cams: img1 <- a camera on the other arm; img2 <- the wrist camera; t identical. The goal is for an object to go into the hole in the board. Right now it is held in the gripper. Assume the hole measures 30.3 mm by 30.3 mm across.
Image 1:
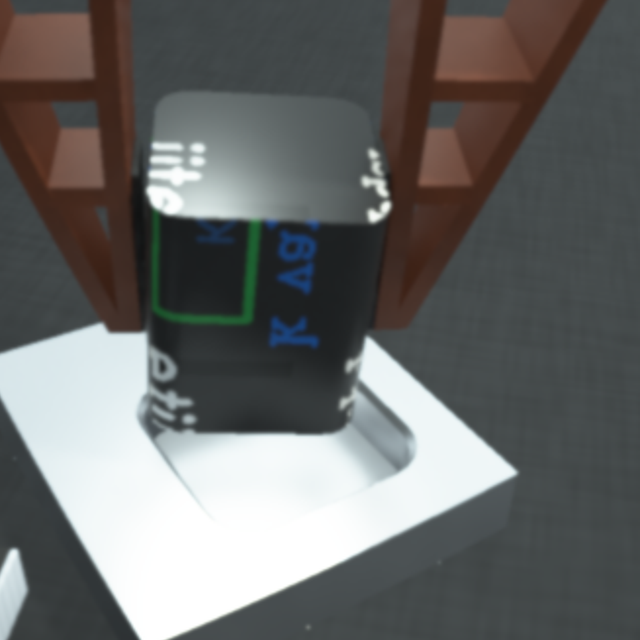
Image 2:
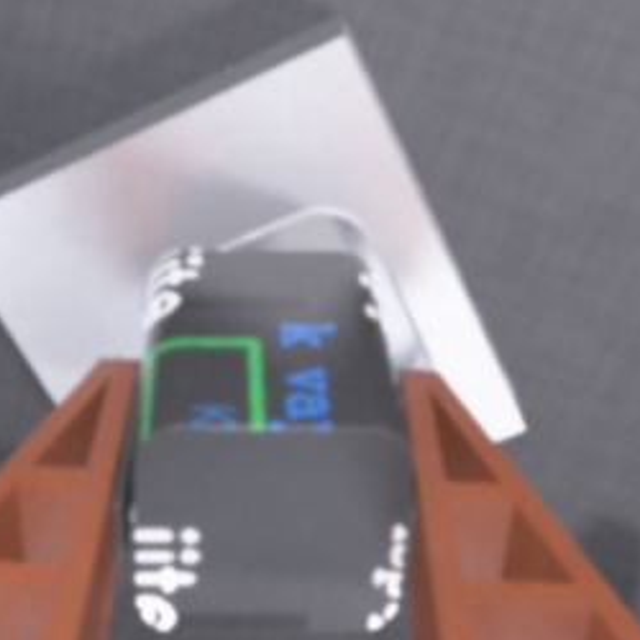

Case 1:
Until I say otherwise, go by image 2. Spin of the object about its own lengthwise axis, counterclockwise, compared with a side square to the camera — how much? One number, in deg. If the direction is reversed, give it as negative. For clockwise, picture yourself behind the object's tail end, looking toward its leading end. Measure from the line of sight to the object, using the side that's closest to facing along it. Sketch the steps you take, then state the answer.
Across its leading end, its midline runs from [150, 345] to [371, 347]
Square to the camera, that would run from [150, 352] to [371, 341]
So it's rolled about 4° clockwise
So: -4
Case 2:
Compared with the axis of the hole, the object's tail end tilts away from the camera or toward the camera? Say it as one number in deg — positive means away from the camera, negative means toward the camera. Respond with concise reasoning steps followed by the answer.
If it were straight, the object would be seen about 28° from end-on
It's seen about 33° from end-on
Its tail end leans 33 - 28 = 5° away from the camera, so its leading end points toward the camera
So: +5
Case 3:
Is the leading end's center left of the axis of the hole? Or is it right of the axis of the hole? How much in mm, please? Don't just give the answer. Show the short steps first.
Leading end at [261, 346], hole at [288, 346]
Gap along the axis ≈ 8.4 mm
Pushed straight in, it lands at [262, 316]
Its miss has a component of 26.7 px left
Scale that way ≈ 7.8 px/mm
Offset = 26.7 / 7.8 = 3.4 mm
So: 3.4 mm left
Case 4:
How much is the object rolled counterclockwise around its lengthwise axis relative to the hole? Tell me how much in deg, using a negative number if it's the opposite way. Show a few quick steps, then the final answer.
Across its leading end, its midline runs from [150, 345] to [371, 347]
Matched to the hole, that would run from [163, 388] to [362, 304]
So it's rolled about 28° clockwise
So: -28
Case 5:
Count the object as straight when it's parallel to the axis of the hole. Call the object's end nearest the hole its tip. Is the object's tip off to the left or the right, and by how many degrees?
The left, 3°
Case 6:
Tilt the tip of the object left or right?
Right
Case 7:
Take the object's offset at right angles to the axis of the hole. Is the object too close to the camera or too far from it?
Too close
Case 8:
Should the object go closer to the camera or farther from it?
Farther
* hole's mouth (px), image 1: [274, 427]
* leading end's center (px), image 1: [248, 361]
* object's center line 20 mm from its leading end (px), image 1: [257, 245]
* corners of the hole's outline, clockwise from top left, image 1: [128, 398], [308, 336], [428, 453], [232, 539]
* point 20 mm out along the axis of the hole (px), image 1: [276, 310]
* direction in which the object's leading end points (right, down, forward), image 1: [-0.12, 0.83, 0.54]
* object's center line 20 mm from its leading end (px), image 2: [266, 448]
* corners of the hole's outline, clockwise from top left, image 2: [129, 295], [347, 199], [442, 394], [236, 476]
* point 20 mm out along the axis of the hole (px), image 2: [287, 428]
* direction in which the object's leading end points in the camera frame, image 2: [-0.03, -0.54, 0.84]
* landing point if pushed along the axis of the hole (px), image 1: [248, 407]
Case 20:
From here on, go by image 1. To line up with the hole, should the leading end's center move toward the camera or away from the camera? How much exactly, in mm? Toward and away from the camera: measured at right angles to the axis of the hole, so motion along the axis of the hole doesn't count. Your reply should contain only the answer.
4.1 mm toward
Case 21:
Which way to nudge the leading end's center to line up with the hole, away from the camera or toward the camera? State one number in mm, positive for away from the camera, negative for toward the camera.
-4.1
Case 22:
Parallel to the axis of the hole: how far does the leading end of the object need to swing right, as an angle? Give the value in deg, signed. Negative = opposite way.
+3
